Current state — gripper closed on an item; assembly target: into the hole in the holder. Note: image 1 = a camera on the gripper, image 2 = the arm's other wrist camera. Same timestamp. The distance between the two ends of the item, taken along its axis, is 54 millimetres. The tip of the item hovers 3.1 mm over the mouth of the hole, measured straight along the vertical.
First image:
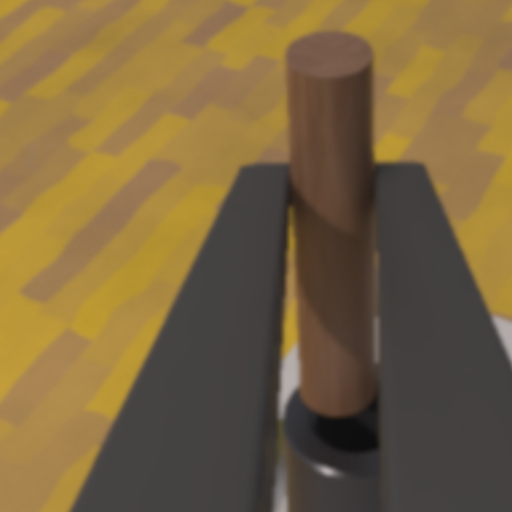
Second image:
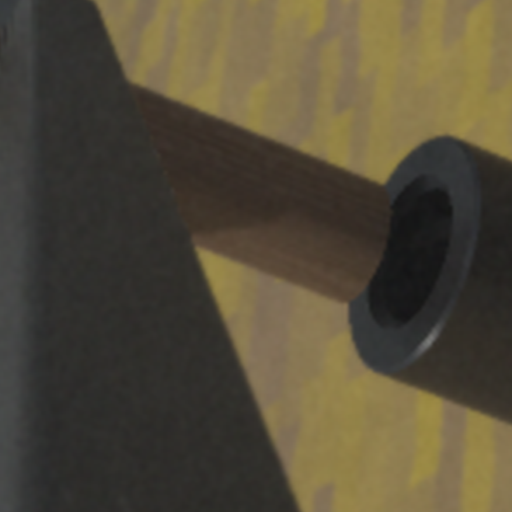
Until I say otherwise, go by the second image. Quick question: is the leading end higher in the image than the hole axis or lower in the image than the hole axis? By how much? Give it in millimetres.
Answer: lower, 0.9 mm
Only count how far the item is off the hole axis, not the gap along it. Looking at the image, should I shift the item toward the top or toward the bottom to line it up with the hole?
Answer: Shift it toward the top of the image.
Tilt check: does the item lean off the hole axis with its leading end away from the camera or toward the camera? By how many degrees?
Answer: 0 degrees
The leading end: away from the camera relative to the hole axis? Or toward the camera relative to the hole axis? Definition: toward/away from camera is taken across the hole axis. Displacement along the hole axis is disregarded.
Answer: away
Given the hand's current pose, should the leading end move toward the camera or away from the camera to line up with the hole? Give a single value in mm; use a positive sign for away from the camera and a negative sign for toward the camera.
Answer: -3.3
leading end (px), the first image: (338, 386)
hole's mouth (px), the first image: (357, 414)
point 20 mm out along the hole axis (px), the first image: (355, 302)
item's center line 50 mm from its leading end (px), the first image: (329, 82)
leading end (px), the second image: (358, 241)
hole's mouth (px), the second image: (408, 250)
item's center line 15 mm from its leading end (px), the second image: (205, 181)
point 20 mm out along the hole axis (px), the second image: (202, 167)
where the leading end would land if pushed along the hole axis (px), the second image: (388, 254)
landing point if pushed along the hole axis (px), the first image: (338, 402)
